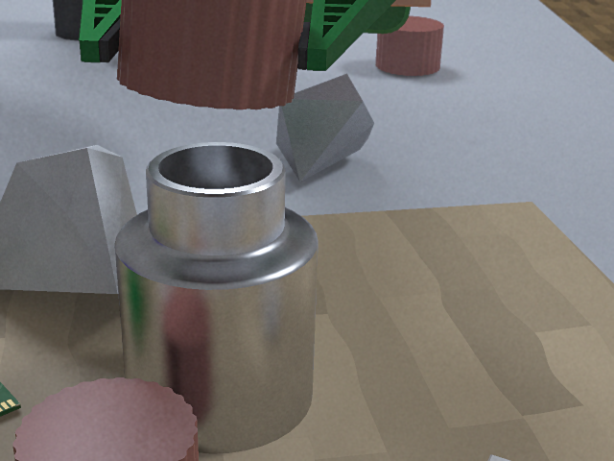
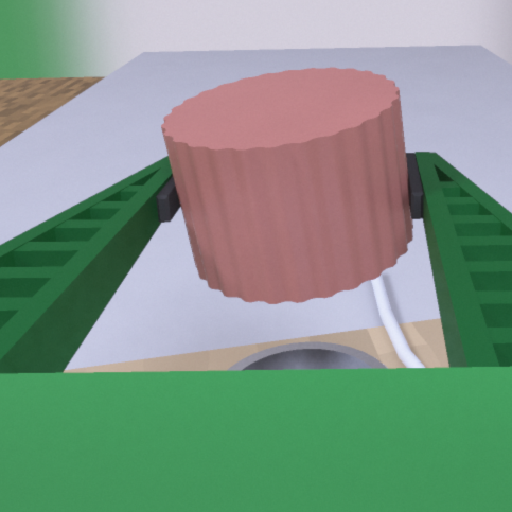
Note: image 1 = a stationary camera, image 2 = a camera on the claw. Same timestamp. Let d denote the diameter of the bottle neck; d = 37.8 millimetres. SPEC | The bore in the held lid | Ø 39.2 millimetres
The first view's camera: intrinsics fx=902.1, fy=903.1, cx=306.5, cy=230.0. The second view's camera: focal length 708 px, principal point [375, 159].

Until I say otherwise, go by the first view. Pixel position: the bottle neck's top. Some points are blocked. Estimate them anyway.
[216, 166]

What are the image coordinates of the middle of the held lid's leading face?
[206, 86]

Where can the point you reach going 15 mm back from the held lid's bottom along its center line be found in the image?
[212, 25]

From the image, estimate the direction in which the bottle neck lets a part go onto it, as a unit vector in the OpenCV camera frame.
[-0.03, 0.89, 0.45]

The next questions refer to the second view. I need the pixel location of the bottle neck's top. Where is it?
[303, 393]

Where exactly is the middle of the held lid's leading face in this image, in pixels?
[305, 239]

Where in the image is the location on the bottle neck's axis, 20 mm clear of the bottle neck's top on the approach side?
[299, 300]

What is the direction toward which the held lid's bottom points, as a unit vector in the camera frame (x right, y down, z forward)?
[0.11, 0.91, 0.40]

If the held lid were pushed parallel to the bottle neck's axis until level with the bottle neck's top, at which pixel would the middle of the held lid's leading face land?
[310, 355]

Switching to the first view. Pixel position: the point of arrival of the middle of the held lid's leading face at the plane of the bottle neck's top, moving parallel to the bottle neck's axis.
[208, 185]

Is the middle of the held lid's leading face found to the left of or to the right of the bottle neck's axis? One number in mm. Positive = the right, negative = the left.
-2.0

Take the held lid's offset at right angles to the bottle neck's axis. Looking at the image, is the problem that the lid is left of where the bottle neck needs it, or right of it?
It's left of it.

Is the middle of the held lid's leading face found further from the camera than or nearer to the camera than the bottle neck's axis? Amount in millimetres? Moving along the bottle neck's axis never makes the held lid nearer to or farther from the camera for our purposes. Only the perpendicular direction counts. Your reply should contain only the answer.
12.8 mm nearer

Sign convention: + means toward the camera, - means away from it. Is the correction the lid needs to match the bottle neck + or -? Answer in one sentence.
The correction is -.

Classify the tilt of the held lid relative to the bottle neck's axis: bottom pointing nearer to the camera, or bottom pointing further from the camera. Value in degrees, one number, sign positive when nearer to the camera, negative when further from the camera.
5

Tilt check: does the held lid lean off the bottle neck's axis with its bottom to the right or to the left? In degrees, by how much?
7 degrees left

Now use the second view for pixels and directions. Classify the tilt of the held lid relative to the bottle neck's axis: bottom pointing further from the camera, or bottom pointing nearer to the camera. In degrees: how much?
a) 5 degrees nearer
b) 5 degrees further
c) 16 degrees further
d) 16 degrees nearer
b

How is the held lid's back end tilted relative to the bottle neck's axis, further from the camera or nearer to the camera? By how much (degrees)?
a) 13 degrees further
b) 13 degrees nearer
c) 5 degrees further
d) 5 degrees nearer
d
